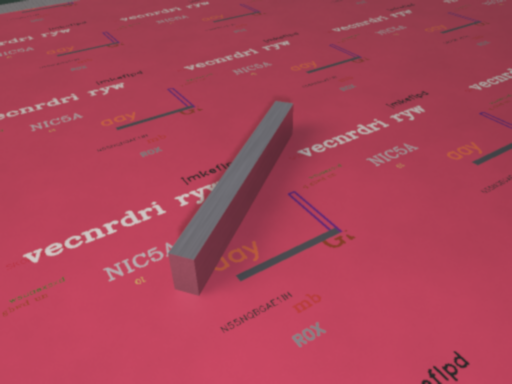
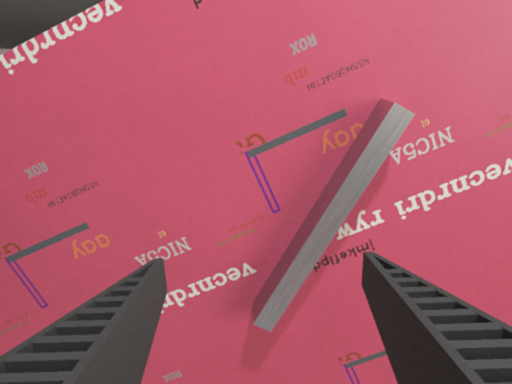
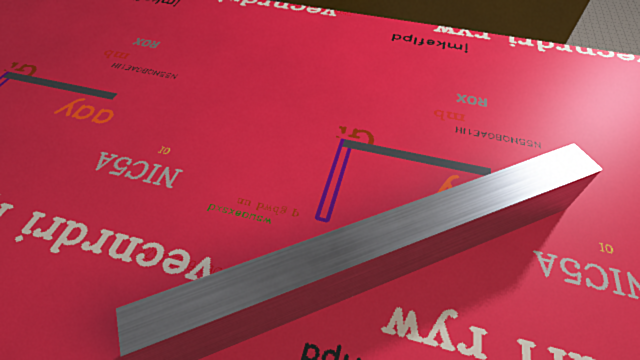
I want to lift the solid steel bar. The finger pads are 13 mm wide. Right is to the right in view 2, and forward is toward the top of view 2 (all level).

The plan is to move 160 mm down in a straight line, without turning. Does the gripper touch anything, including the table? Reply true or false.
false
